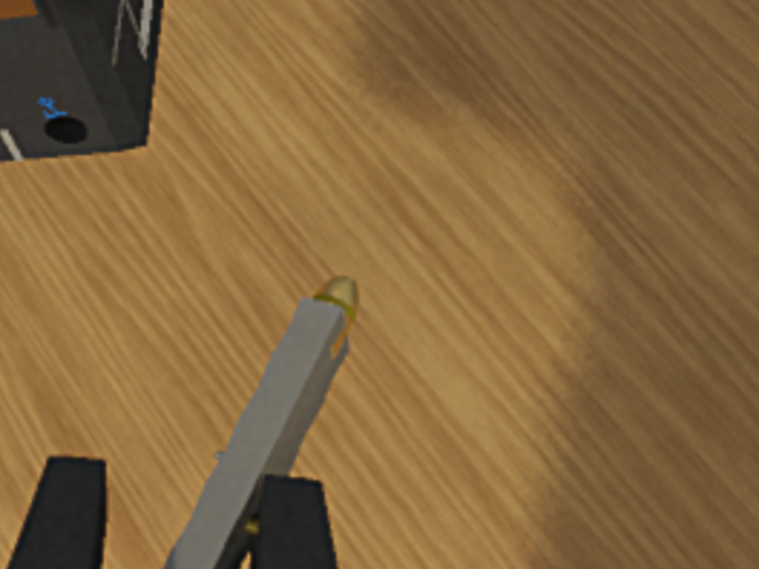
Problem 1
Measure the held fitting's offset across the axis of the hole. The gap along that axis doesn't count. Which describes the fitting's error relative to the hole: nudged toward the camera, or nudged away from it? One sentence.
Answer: It's nudged toward the camera.

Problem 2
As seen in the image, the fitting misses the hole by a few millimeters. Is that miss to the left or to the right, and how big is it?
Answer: To the right, 28.8 mm

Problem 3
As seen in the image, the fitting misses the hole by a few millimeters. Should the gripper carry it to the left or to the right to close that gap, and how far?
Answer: To the left, 28.8 mm

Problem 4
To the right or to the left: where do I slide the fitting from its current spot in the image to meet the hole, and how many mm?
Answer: To the left, 28.8 mm

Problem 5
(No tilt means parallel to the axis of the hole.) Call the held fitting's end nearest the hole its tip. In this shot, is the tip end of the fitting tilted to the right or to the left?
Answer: It's tilted to the right.
